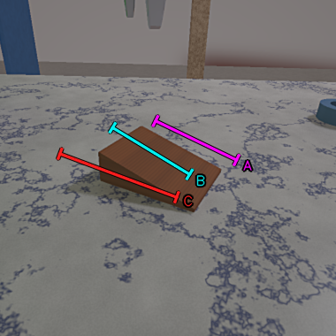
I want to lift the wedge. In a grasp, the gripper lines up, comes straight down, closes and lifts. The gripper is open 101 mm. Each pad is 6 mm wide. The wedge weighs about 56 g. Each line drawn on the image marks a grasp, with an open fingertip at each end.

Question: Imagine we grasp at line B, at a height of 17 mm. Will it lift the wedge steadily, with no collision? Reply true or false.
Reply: false
